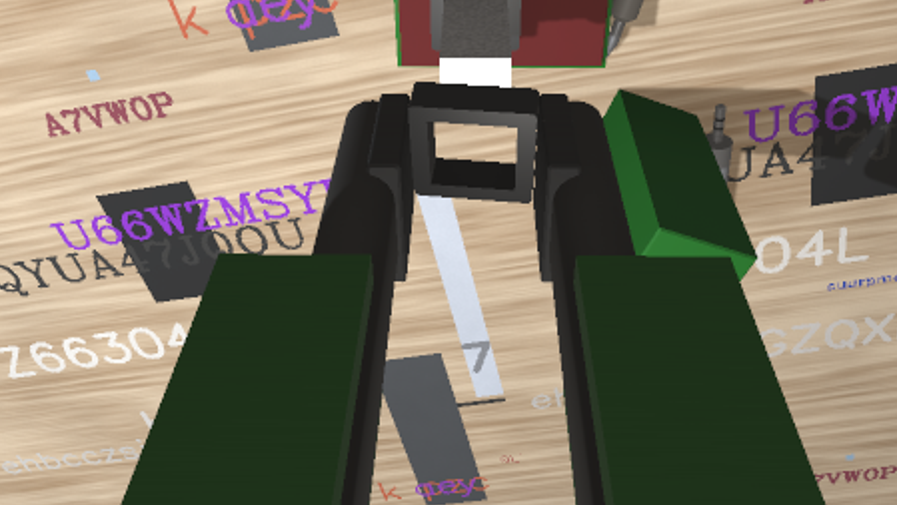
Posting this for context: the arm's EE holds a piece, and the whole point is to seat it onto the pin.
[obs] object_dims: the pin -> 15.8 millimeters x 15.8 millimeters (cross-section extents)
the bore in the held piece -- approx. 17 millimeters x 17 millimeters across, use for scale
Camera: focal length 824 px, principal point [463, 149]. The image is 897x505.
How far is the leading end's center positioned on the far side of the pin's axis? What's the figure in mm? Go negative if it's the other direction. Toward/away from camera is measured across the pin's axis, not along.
-2
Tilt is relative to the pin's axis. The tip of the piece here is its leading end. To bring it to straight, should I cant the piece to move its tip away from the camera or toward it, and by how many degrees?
Tip away from the camera, 10°
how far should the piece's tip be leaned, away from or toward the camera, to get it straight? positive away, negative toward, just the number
+10°
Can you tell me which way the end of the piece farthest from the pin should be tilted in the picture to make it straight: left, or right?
Right
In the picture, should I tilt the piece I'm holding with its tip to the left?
Yes
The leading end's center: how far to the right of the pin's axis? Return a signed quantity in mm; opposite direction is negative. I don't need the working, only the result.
0
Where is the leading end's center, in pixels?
[476, 130]
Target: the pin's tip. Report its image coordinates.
[475, 89]
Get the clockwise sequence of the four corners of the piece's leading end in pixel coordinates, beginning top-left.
[413, 79], [539, 87], [533, 176], [420, 168]
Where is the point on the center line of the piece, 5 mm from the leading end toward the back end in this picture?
[473, 147]
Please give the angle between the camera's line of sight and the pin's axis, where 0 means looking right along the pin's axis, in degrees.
30°
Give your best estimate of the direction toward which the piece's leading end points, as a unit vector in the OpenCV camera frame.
[0.12, -0.69, 0.71]
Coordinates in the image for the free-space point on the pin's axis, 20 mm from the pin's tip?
[475, 138]
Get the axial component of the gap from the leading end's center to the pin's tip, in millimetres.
21 mm
